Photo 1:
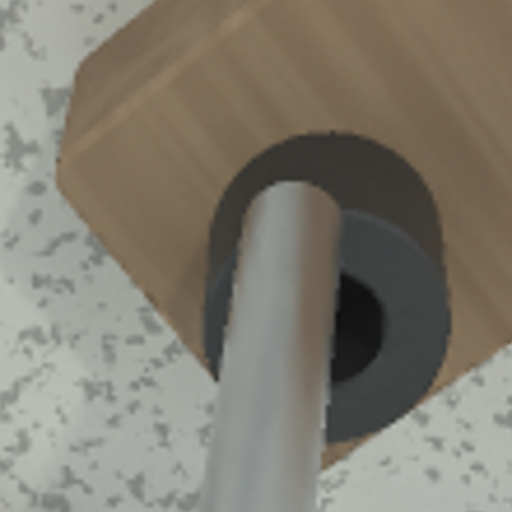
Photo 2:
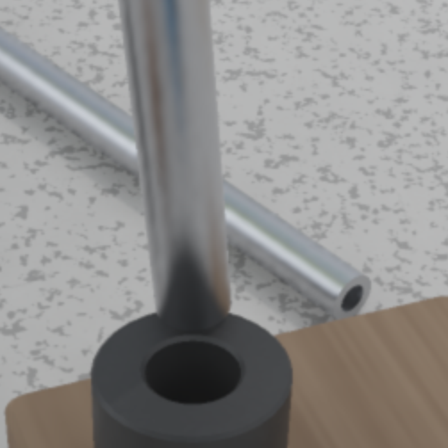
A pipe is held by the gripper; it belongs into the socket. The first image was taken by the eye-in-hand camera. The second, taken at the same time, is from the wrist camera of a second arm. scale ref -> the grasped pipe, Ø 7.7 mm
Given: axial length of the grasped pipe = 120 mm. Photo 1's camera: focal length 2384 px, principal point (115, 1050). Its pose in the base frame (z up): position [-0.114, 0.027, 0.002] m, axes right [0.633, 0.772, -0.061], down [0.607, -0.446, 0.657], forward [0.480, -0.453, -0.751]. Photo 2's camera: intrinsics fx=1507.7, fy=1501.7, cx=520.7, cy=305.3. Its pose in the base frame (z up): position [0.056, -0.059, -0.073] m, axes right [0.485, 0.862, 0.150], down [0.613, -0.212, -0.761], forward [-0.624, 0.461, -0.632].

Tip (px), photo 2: (193, 304)
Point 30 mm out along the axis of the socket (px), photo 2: (197, 112)
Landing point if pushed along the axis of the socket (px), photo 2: (193, 309)
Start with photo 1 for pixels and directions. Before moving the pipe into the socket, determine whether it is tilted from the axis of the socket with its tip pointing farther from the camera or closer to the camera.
Closer
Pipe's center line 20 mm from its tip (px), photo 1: (275, 366)
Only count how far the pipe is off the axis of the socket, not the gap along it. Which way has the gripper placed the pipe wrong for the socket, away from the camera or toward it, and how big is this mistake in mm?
Toward the camera, 8.6 mm.
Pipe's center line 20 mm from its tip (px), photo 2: (178, 151)
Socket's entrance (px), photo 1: (325, 332)
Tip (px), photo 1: (293, 229)
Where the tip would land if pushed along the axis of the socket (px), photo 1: (293, 225)
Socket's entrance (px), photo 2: (193, 368)
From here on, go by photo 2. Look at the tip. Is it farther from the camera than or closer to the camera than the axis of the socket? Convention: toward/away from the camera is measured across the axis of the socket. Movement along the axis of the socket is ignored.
Farther
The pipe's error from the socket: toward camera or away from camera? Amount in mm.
Away from camera, 8.9 mm.
